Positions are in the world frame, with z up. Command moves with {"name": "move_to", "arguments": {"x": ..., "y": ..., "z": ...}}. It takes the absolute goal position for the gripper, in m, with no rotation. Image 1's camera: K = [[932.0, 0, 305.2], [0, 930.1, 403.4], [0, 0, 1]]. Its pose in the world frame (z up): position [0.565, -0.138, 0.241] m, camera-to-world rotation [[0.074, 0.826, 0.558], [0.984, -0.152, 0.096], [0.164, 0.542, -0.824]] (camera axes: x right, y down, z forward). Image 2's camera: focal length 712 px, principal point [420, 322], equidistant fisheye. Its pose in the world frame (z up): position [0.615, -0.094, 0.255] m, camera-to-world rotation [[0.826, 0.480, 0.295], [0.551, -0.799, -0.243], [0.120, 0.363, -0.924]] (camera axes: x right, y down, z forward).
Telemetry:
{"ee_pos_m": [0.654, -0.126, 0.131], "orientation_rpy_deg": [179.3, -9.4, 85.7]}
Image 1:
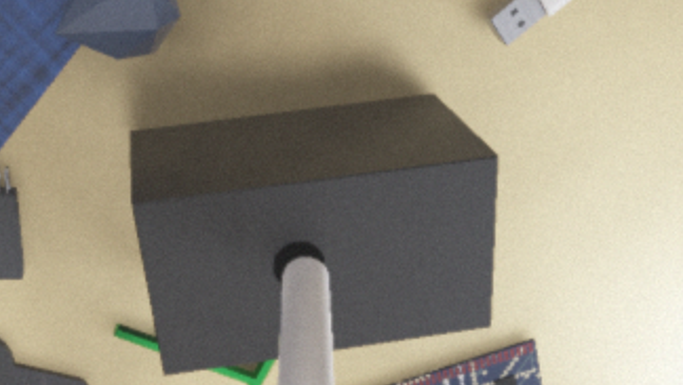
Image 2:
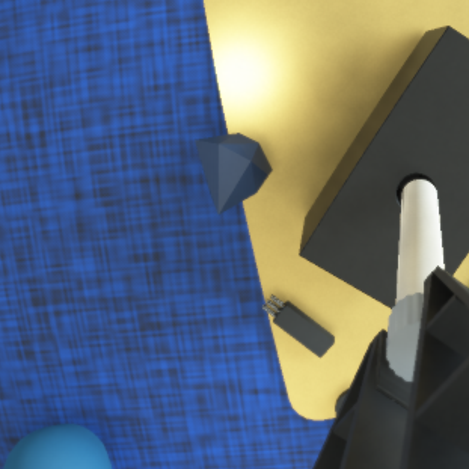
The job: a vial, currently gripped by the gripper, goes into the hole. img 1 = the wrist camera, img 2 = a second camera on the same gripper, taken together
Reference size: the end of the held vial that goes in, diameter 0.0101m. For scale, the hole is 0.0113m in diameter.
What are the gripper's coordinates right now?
[0.654, -0.126, 0.131]
